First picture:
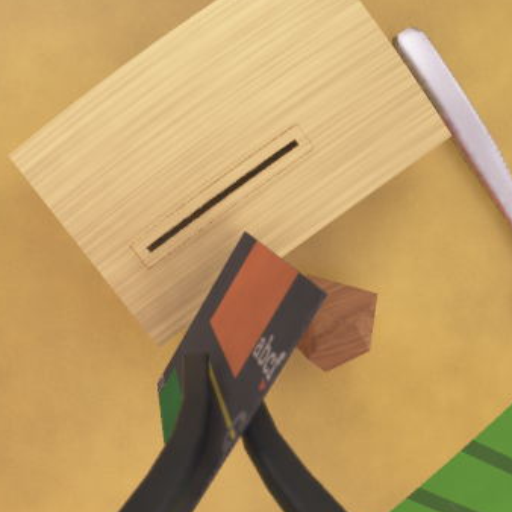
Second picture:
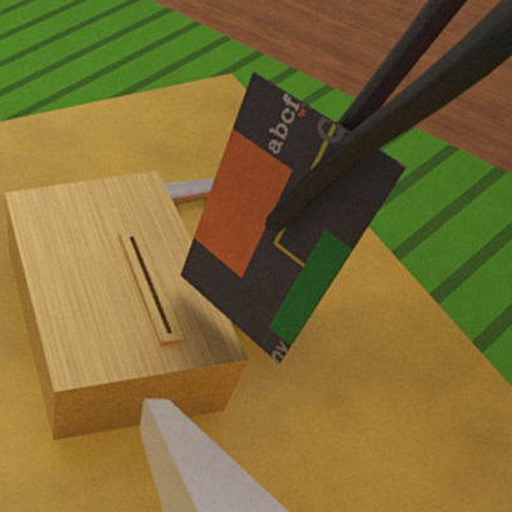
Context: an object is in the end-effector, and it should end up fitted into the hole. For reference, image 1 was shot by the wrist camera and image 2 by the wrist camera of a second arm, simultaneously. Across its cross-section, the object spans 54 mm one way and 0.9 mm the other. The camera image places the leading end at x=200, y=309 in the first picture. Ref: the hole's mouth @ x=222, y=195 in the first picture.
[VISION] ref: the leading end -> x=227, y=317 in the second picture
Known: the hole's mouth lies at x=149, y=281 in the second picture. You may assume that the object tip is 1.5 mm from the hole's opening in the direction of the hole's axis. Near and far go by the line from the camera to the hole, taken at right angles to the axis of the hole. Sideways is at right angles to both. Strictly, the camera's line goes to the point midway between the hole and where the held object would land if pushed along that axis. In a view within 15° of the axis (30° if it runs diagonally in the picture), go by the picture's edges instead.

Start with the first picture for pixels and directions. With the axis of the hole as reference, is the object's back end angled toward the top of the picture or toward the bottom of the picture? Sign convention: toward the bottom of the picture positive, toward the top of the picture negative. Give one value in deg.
3
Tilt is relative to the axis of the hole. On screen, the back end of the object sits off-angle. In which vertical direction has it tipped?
Down
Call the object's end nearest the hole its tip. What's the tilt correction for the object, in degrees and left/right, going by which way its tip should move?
3° right
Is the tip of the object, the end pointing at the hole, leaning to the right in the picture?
No
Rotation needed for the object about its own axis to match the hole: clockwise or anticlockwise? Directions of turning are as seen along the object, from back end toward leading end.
Clockwise
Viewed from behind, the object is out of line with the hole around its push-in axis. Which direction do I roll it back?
Clockwise
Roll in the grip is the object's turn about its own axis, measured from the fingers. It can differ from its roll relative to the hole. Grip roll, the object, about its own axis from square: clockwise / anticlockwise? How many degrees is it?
Clockwise, 31°
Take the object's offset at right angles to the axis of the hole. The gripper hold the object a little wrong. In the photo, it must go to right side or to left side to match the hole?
Right side
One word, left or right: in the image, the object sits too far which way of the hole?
left
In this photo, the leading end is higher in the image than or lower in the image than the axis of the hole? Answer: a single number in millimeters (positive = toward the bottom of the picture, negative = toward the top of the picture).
34
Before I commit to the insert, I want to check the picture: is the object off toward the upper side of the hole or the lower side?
It's off toward the lower side in the picture.
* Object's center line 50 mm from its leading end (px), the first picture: x=222, y=359
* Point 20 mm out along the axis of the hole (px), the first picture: x=228, y=196
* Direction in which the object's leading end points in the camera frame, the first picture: [-0.10, -0.34, 0.93]
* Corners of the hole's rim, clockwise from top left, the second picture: x=129, y=237, x=133, y=236, x=172, y=331, x=167, y=332
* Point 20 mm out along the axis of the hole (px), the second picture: x=156, y=246
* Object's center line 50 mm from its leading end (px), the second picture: x=275, y=217
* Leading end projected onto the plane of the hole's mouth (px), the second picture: x=226, y=319
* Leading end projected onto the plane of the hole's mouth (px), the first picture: x=200, y=308
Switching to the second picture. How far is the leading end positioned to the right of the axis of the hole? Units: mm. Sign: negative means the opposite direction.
33
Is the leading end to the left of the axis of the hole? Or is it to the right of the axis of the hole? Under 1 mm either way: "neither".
Right
